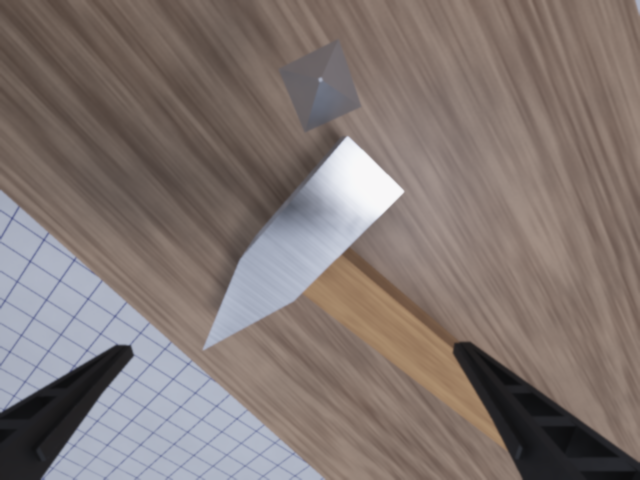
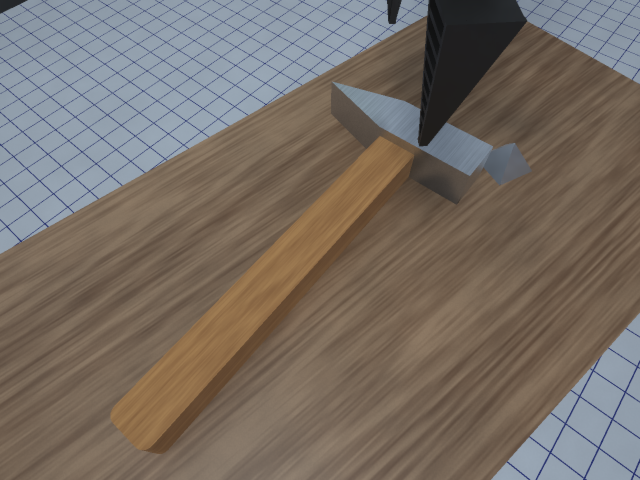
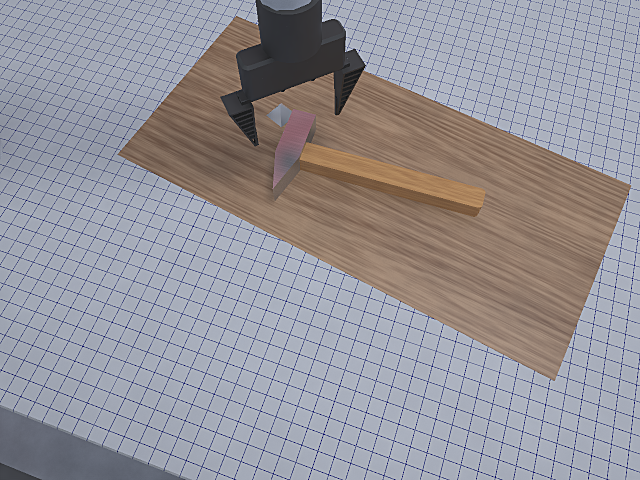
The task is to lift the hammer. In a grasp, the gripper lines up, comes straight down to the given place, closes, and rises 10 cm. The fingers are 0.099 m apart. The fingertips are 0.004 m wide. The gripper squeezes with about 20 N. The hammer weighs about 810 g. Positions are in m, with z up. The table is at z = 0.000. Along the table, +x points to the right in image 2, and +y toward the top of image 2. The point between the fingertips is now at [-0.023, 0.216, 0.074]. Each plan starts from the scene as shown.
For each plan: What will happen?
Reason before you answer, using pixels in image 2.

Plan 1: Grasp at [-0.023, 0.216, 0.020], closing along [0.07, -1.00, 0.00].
Open fingertips: [382, 92] and [404, 199]
Their height above the table: 0.020 m
Way in: clear.
The fingers overlap it by 0.011 m from their tips.
They meet a corner or a slope.
That's too steep for friction to hold.
Answer: It slips out of the fingers as they lift.

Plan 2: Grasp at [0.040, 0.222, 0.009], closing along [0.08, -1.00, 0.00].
Open fingertips: [459, 98] and [497, 201]
Their height above the table: 0.009 m
Way in: clear.
The fingers overlap it by 0.021 m from their tips.
They only catch its edge, so the first finger pushes it aside.
Answer: A finger catches its edge, and pushes it aside.
